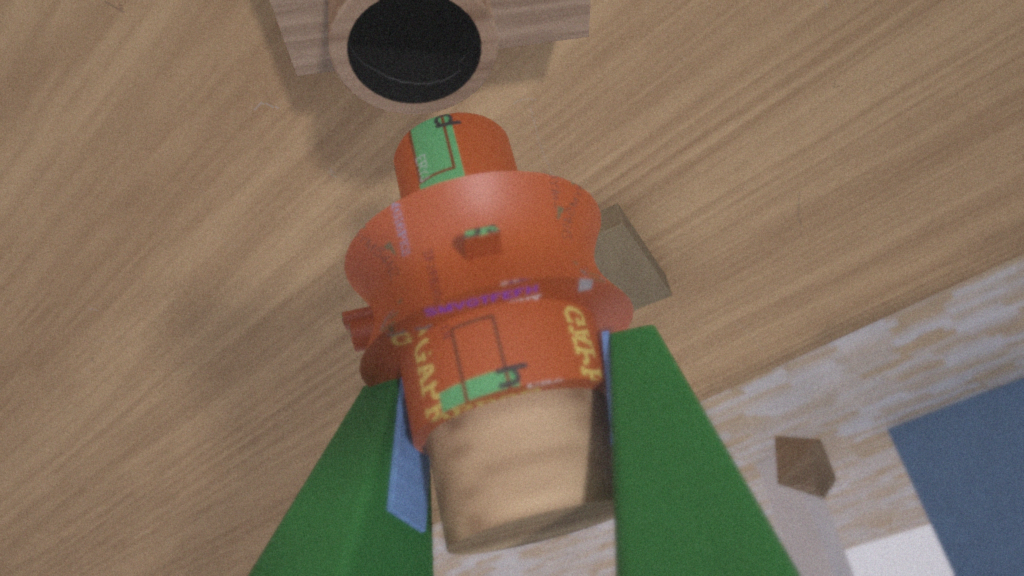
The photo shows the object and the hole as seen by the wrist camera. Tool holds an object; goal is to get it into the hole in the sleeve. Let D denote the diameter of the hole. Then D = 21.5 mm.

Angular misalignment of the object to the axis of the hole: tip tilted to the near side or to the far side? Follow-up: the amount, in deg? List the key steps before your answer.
If it were straight, the object would be seen about 45° from end-on
It's seen about 52° from end-on
Its back end leans 52 - 45 = 7° to the far side, so its tip points to the near side
So: 7° to the near side
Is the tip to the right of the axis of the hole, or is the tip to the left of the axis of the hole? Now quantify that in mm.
3.8 mm right
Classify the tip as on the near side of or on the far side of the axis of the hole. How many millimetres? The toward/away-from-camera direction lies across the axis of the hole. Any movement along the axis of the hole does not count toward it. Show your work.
Tip at (451, 151), hole at (415, 52)
Gap along the axis ≈ 7.9 mm
Pushed straight in, it lands at (446, 119)
Its miss has a component of 70.1 px to the far side
Scale that way ≈ 4.67 px/mm
Offset = 70.1 / 4.67 = 15.0 mm
So: 15.0 mm to the far side
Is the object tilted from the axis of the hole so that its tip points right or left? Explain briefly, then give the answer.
Tip at (451, 151)
50 mm back along its center line: (518, 426)
If it were straight, that would be at (488, 417)
The difference has a component of 29.9 px right
At about 7.24 px/mm, that's 29.9 / 7.24 = 4.1 mm
Its back end leans asin(4.1 / 50) = 5° that way, so its tip points left
So: Left
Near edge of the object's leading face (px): (447, 113)
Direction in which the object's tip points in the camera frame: [-0.23, -0.86, 0.45]
